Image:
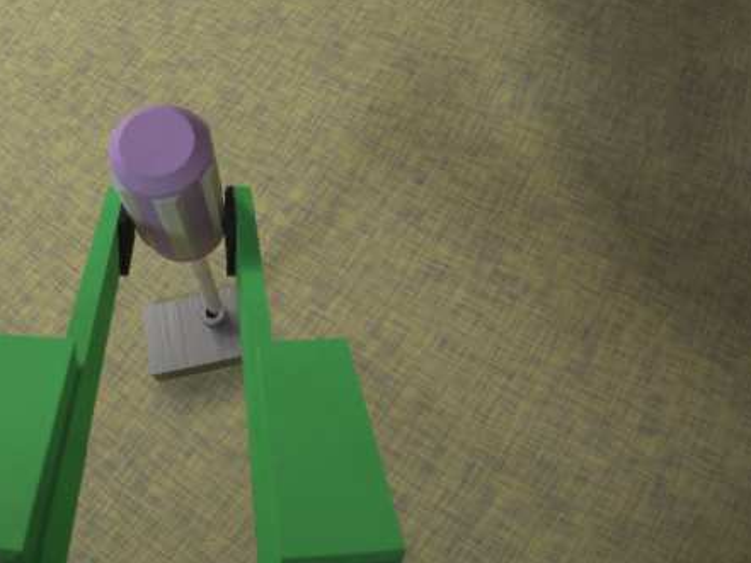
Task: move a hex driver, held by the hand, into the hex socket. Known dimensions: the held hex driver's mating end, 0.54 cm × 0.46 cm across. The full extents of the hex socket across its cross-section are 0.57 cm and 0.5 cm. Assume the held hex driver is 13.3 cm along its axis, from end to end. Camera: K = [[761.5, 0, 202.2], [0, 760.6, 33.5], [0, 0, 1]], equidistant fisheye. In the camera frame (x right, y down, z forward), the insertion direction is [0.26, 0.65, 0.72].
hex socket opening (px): [212, 312]
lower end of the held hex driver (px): [215, 307]
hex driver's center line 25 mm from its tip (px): [208, 288]
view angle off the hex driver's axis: 16.0 degrees
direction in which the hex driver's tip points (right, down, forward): [0.11, 0.58, 0.81]
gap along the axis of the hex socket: 8.0 mm
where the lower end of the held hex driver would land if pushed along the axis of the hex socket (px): [220, 314]
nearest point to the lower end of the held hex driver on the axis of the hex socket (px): [206, 304]
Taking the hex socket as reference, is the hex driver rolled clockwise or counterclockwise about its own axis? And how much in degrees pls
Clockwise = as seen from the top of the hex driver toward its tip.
Can't tell exactly from this view: probably between 21.0 degrees clockwise and 10.0 degrees counterclockwise. I'd look again from closer, or from another side.
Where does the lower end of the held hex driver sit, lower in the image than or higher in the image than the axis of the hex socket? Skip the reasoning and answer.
lower
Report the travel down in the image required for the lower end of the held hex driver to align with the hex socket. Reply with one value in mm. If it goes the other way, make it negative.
-1.3
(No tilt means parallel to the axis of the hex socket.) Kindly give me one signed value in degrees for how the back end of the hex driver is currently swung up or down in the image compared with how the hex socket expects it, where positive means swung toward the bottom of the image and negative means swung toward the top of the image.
+6.1°
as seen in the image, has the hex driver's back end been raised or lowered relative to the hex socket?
it's been lowered.
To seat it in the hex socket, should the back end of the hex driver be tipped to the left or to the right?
left
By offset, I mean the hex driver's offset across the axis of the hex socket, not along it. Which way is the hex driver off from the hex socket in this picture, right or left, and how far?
Right, 3.2 mm
